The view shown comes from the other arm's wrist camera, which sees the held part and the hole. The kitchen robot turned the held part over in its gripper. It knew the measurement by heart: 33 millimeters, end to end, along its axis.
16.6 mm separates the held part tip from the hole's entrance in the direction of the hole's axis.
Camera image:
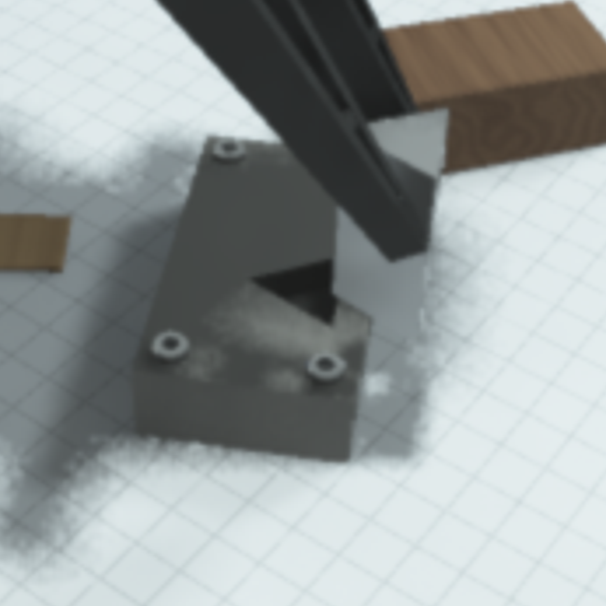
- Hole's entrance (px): (308,286)
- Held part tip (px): (393,302)
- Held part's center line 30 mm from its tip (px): (408,151)
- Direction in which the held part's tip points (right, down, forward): [0.01, 0.76, 0.64]
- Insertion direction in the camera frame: [0.01, 0.76, 0.64]
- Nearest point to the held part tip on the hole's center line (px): (312,214)
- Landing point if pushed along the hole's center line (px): (385,374)
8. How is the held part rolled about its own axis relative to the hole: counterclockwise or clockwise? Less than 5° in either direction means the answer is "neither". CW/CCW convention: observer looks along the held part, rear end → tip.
neither
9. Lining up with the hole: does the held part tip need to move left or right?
Left
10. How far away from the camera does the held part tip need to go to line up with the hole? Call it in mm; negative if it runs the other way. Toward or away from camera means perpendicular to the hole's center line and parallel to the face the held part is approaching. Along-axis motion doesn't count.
+19.5
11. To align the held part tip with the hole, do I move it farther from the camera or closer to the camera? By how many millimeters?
Farther, 19.5 mm
